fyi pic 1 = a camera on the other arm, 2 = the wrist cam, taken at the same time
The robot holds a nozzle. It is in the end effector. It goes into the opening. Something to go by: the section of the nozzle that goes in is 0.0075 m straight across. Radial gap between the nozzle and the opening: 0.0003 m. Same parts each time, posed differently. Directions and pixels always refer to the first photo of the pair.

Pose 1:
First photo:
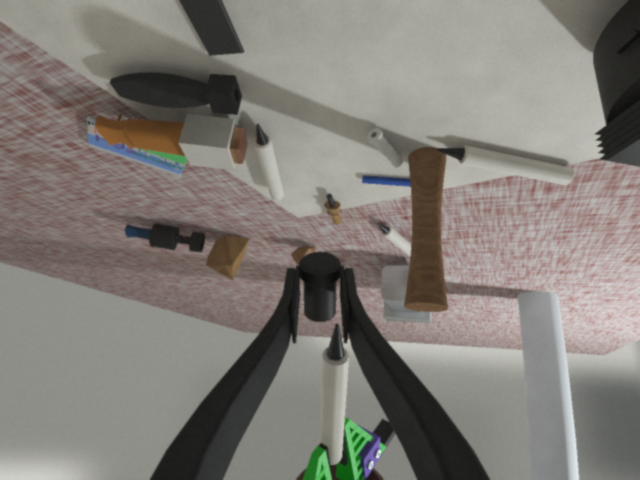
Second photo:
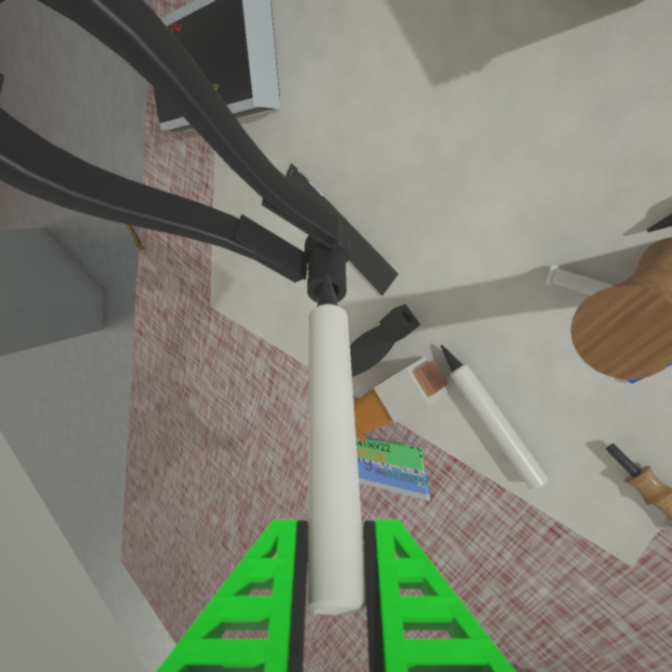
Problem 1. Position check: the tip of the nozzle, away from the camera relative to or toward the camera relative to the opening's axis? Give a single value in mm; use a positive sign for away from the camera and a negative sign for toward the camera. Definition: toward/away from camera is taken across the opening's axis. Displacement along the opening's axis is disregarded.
-5.0

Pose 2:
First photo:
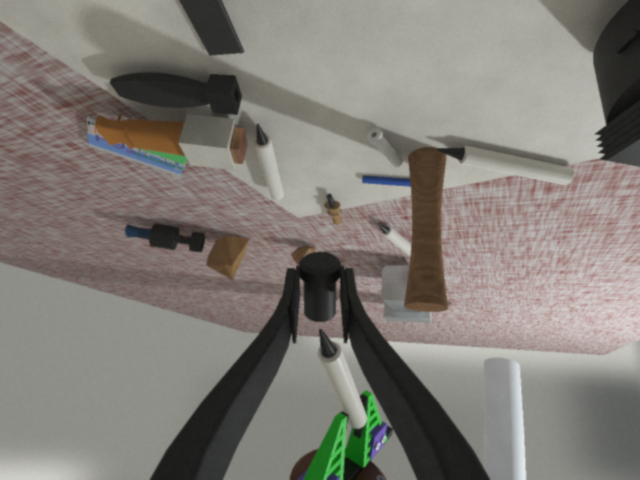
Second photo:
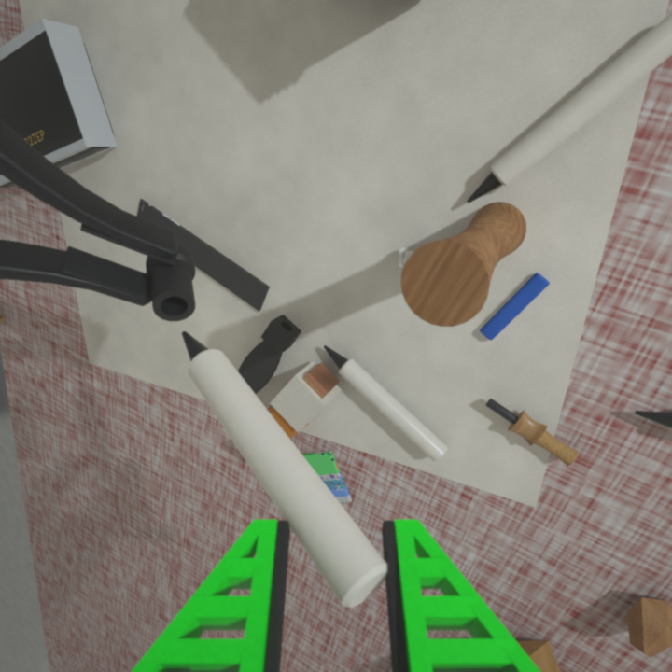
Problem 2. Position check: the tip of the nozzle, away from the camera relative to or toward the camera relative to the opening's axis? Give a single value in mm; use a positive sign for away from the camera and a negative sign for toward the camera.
2.2

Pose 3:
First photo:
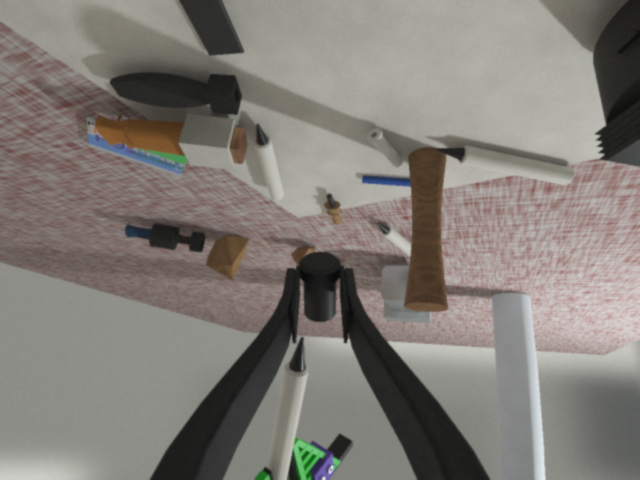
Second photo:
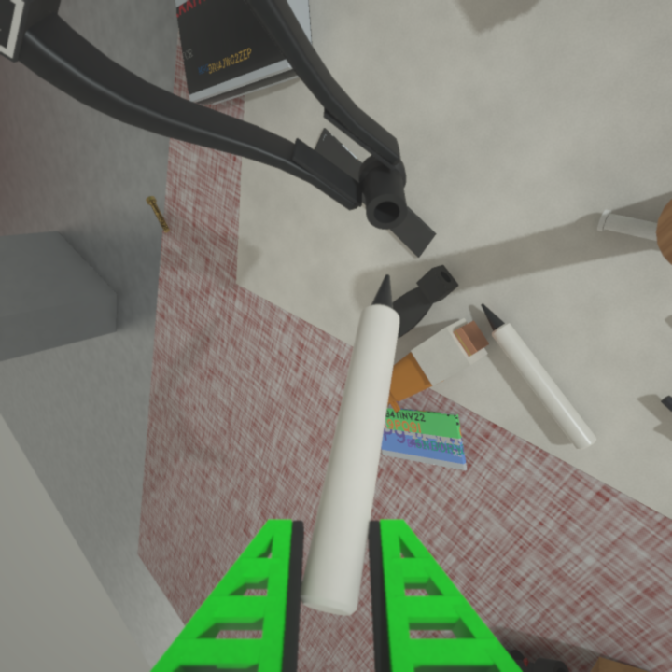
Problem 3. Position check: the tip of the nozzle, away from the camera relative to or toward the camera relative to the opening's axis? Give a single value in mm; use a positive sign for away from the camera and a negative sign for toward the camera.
5.8

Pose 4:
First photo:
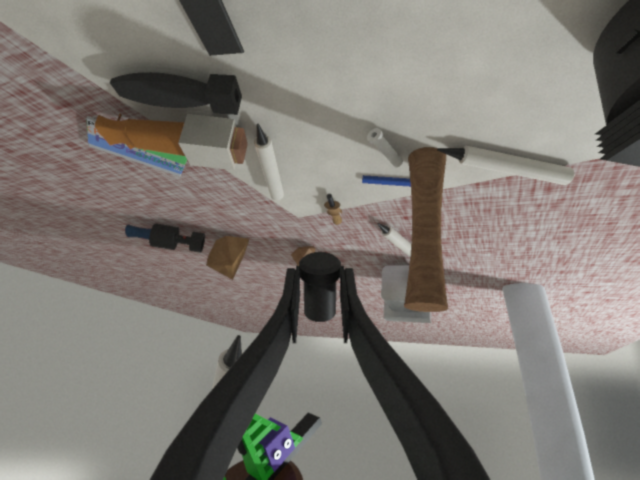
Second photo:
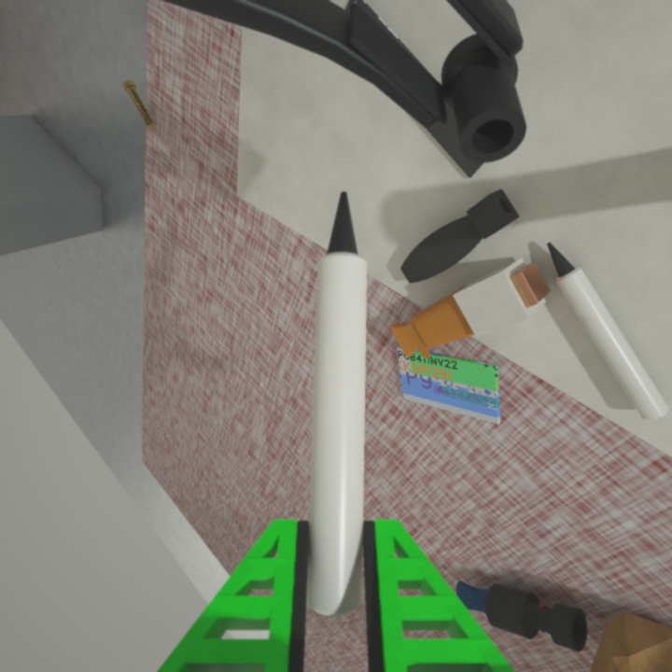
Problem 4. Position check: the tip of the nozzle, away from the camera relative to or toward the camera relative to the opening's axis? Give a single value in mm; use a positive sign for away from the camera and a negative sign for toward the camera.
-9.8
